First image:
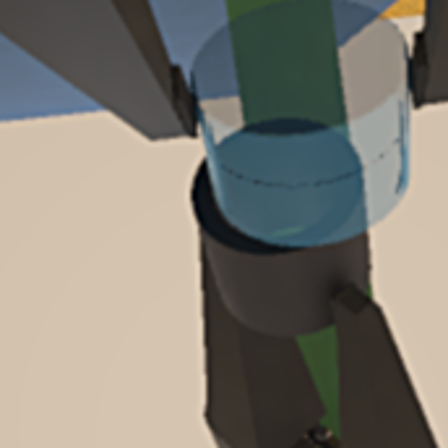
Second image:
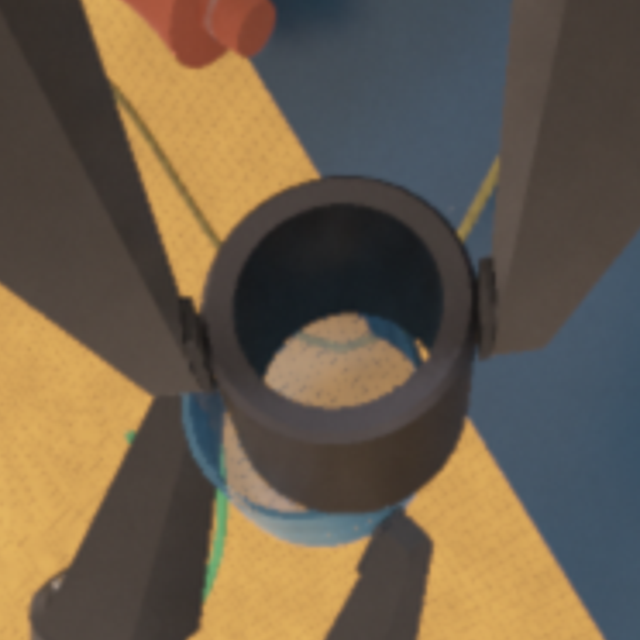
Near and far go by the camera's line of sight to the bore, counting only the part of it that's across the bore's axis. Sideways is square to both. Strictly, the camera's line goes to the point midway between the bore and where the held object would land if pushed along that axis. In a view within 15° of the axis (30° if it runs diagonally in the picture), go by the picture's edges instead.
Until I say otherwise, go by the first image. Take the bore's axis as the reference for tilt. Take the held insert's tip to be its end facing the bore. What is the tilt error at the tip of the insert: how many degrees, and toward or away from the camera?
7° toward the camera

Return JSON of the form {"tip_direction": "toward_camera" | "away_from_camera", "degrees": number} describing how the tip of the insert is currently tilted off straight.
{"tip_direction": "toward_camera", "degrees": 7}

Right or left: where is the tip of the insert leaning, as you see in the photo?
left

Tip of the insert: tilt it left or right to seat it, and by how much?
Right by 2°

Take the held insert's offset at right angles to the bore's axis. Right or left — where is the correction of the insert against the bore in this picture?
Right

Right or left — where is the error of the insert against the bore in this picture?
Left

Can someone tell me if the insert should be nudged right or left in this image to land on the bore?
It should be nudged right.

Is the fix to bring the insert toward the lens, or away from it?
Toward the lens, 4 mm.
